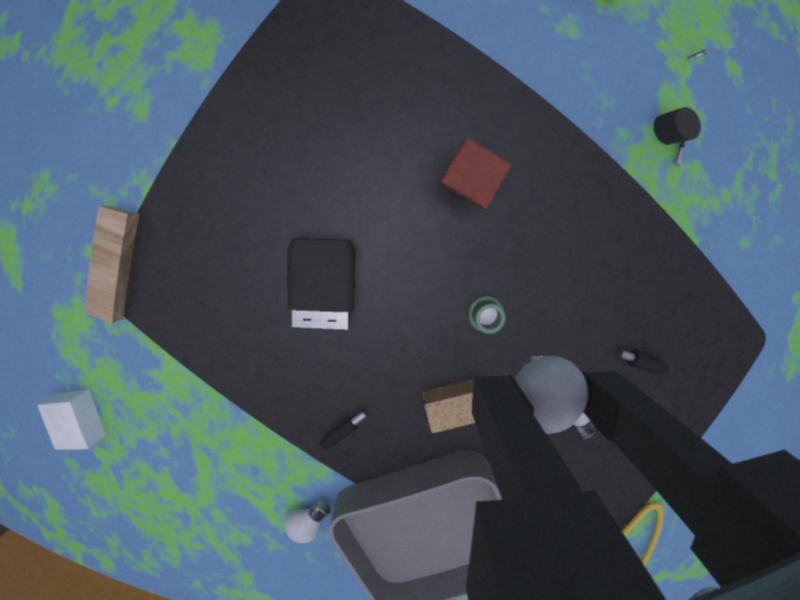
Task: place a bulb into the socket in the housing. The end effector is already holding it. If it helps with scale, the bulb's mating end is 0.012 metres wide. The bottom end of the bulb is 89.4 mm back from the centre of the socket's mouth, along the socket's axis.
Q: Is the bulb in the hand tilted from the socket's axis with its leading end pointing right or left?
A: right
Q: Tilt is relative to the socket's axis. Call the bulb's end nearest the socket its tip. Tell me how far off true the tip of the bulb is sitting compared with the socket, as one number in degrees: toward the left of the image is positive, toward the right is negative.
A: -8°
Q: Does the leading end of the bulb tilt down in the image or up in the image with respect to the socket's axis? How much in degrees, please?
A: down, 2°
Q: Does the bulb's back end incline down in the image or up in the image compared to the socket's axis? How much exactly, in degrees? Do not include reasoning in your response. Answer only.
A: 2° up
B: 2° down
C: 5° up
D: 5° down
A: A
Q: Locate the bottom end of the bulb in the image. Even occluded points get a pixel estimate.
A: [536, 369]
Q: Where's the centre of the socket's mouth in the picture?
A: [490, 319]
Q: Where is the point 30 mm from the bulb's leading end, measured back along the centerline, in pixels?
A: [551, 397]
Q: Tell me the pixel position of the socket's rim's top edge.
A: [491, 308]
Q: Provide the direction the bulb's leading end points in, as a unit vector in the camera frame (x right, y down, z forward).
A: [0.14, -0.15, 0.98]
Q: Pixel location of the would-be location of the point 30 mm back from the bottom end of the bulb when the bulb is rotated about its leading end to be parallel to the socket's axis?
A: [562, 400]
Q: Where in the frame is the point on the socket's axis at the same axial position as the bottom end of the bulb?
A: [536, 371]
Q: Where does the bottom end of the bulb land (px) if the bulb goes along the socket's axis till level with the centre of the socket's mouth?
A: [490, 317]
